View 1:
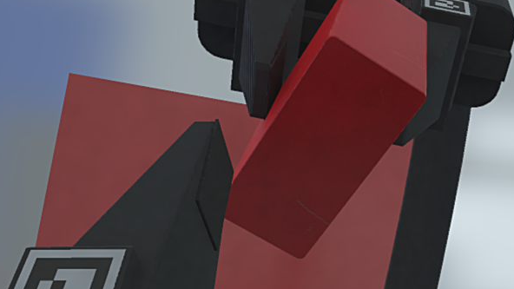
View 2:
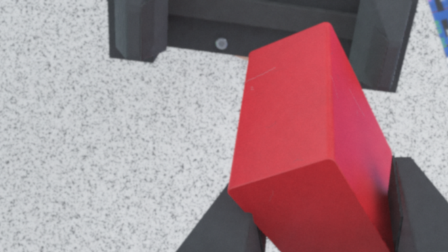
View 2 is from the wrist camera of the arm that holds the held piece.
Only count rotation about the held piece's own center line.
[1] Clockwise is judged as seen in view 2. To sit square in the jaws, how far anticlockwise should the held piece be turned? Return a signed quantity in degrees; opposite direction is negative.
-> -22.9
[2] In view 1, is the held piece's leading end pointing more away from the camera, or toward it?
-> Toward
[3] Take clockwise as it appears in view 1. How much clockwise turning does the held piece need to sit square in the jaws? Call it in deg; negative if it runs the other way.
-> -22.9
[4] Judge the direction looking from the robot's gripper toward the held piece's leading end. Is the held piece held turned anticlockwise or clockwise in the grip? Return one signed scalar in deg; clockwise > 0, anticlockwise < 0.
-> -22.9
